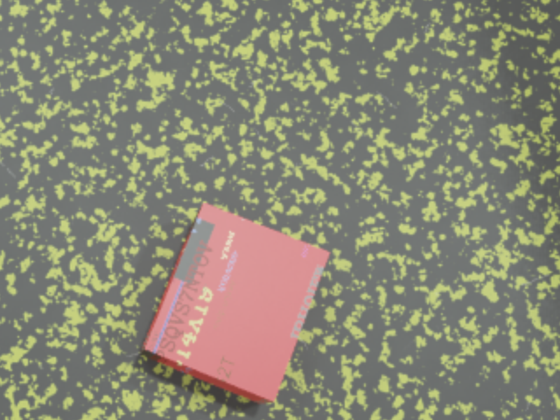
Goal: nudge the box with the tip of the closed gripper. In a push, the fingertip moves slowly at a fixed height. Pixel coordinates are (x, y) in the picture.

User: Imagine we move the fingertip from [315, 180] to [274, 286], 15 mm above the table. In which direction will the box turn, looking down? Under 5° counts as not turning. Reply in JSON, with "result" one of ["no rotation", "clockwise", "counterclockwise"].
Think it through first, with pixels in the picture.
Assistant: In the picture, it goes mostly down.
The center of mass is at [232, 304].
The push's line passes right of the center of mass.
Pushing down, right of the center of mass, turns it clockwise.
Answer: {"result": "clockwise"}
